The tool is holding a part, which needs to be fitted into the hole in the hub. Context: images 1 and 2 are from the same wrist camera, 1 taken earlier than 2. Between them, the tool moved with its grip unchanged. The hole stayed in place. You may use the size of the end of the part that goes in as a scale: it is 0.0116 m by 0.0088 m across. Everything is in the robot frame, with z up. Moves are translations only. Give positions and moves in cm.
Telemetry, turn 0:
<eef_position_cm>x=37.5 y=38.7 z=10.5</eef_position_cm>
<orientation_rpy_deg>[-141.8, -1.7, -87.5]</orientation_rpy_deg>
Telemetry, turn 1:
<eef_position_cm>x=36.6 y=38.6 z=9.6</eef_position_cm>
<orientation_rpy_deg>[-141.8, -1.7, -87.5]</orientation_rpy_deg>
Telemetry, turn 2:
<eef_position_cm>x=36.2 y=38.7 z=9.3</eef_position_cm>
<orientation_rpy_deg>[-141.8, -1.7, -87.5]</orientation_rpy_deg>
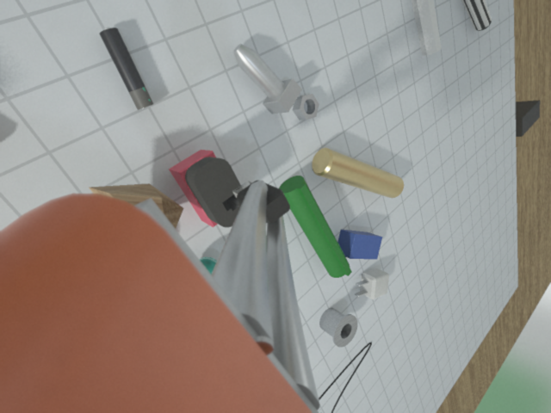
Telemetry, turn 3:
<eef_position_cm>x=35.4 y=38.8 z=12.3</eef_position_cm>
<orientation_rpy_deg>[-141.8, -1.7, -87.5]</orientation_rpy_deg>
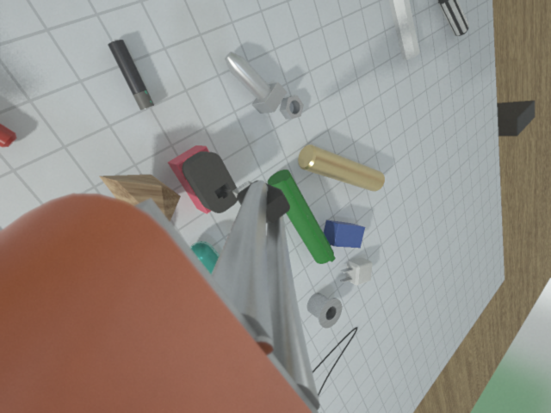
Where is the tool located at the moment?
x=35.4 y=38.8 z=12.3
